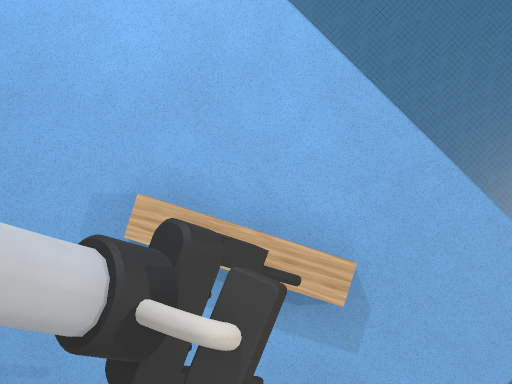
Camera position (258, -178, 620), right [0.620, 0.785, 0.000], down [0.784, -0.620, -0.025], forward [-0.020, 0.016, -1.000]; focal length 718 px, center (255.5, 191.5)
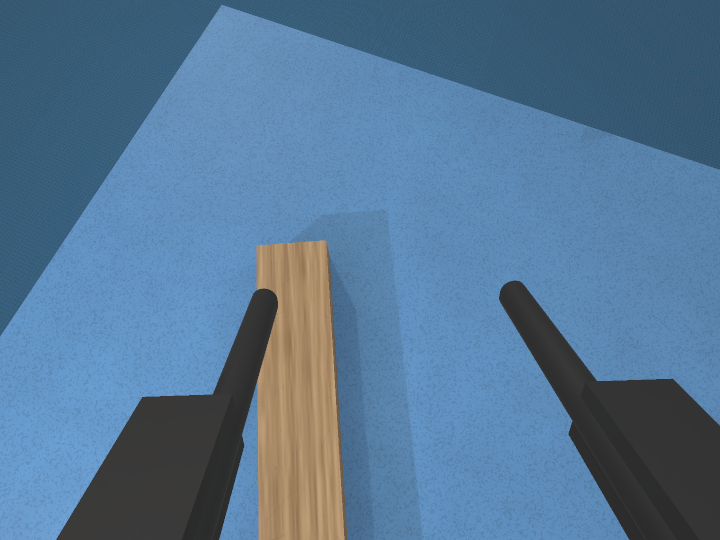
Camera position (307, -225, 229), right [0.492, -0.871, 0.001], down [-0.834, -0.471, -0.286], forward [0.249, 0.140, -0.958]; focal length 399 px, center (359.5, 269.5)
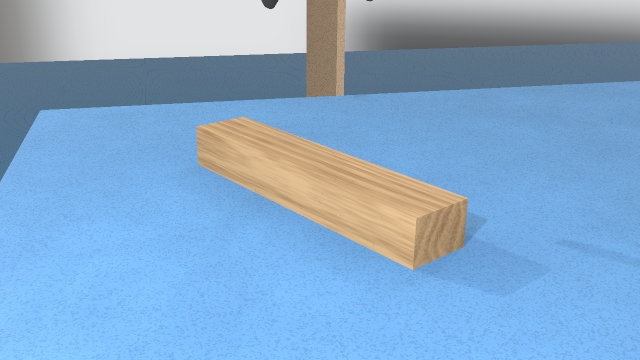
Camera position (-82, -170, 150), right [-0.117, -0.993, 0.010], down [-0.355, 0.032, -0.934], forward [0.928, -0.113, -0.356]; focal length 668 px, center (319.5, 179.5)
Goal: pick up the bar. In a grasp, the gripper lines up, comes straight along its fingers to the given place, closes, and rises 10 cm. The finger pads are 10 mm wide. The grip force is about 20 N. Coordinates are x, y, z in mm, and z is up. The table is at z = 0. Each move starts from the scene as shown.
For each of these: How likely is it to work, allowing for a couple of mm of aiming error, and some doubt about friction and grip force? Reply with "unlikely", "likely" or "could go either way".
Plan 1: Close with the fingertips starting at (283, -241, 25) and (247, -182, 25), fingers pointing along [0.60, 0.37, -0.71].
likely
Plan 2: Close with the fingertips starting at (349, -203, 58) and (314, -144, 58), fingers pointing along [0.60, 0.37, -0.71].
unlikely
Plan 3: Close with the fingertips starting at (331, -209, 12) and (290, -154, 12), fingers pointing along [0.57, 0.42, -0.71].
likely
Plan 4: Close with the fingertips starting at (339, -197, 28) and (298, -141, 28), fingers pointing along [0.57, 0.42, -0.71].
could go either way
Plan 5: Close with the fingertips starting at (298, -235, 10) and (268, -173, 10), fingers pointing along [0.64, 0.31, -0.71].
likely
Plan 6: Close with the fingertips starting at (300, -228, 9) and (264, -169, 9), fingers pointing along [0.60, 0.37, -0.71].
likely
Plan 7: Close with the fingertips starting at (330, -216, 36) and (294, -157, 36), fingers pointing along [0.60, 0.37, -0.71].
unlikely
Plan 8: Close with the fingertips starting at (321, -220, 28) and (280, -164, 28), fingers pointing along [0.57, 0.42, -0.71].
unlikely
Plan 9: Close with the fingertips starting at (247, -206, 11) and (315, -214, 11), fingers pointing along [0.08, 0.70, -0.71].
unlikely
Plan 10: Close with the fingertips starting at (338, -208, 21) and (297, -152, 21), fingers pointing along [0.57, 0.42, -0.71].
likely
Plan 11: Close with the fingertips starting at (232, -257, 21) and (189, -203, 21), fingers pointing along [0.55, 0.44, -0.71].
unlikely
